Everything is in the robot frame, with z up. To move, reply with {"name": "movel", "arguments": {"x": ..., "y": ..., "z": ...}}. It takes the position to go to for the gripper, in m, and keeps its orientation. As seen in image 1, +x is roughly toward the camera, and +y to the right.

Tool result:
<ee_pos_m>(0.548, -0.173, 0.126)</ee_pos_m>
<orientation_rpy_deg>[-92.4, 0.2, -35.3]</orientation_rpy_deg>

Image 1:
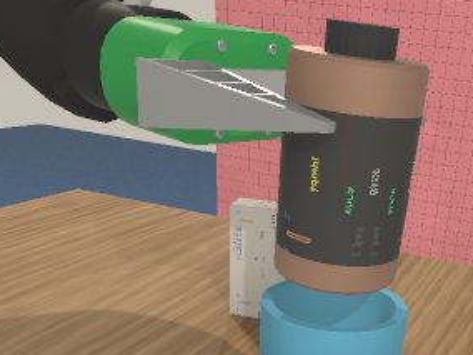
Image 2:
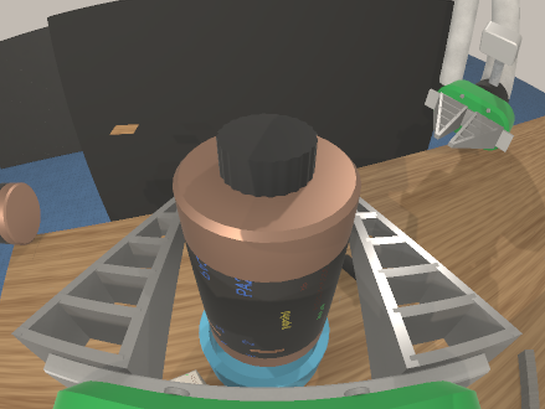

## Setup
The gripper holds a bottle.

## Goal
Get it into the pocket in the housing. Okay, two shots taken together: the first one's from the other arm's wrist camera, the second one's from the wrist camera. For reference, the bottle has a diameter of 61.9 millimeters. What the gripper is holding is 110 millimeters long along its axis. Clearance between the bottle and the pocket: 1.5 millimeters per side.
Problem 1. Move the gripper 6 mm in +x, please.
{"name": "movel", "arguments": {"x": 0.554, "y": -0.173, "z": 0.126}}
